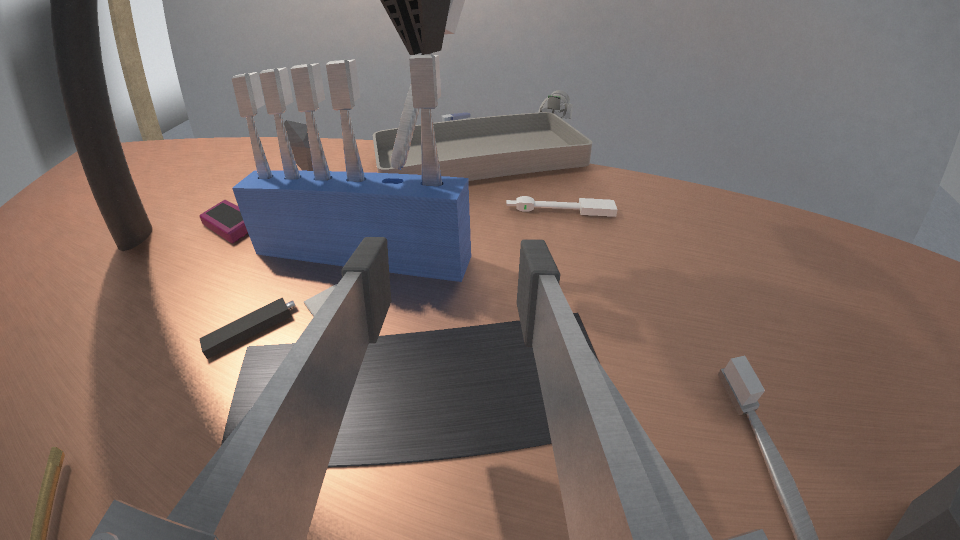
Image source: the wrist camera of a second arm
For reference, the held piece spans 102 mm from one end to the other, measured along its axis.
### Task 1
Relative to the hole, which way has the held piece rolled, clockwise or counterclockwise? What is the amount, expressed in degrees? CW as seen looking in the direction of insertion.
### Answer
clockwise, 30°

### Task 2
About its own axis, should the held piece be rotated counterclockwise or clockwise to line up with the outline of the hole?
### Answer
counterclockwise
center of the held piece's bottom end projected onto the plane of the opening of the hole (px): (398, 181)

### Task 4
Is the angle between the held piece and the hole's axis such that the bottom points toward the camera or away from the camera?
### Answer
toward
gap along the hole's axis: 7.4 mm

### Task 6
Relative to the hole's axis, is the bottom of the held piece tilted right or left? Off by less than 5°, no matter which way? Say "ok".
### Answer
left

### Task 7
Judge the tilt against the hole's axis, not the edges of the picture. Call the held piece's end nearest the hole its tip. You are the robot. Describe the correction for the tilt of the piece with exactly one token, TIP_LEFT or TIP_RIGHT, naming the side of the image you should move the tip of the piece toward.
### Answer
TIP_RIGHT
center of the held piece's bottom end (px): (396, 168)
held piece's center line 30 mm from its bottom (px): (410, 113)
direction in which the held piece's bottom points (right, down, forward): [-0.26, 0.93, 0.25]
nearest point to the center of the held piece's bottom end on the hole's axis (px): (390, 168)

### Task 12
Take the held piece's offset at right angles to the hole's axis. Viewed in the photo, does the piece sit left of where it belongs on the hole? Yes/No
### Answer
No

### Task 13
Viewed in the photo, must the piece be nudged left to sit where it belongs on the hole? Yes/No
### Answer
Yes
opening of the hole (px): (392, 181)
